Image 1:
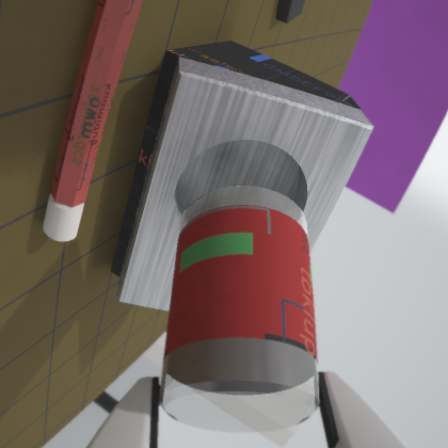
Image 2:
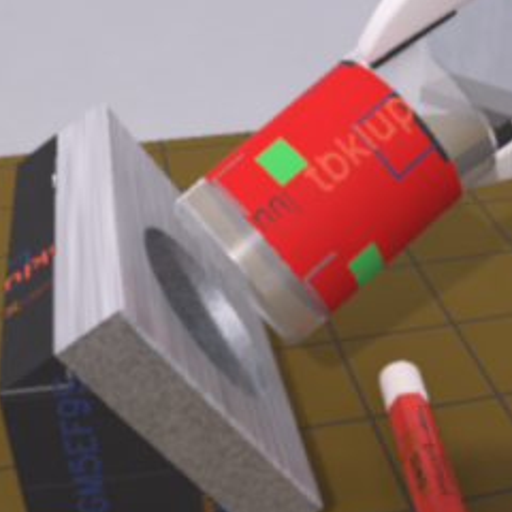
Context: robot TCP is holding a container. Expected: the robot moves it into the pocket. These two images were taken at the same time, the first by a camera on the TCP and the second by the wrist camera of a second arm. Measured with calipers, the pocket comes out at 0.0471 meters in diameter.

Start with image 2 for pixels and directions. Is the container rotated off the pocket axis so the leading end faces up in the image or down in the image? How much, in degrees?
down, 7 degrees
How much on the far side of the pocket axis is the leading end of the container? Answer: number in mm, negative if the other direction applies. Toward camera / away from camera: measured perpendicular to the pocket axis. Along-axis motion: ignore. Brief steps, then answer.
Image 2: leading end at (231, 278), pocket at (207, 312)
Image 1: leading end at (243, 225), pocket at (241, 200)
Let g be the gap along the axis, d the offset away from image 2's camera, and s the offset downward in image 2
s ≈ -3.4 mm
In image 2 it looks 8.9 mm out along the axis: 0.97 g + 0.24 d = 8.9
In image 1 it looks -1.1 mm across the axis (right is positive): -0.85 d - 0.52 s = -1.1
Solving: g = 8.3 mm, d = 3.4 mm
Answer: 3.4
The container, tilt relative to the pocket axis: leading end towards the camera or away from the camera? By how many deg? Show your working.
If it were straight, the container would be seen about 78° from end-on
It's seen about 92° from end-on
Its rear end leans 92 - 78 = 14° away from the camera, so its leading end points towards the camera
Answer: towards, 14 degrees
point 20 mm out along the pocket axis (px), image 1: (248, 235)
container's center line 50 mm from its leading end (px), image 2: (391, 137)
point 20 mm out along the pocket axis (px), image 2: (278, 263)
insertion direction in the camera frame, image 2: [-0.82, 0.57, 0.01]
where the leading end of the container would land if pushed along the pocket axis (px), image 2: (202, 298)
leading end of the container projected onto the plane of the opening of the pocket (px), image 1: (240, 211)
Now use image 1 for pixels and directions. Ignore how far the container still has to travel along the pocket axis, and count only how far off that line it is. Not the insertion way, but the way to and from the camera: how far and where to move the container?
4.6 mm closer to the camera
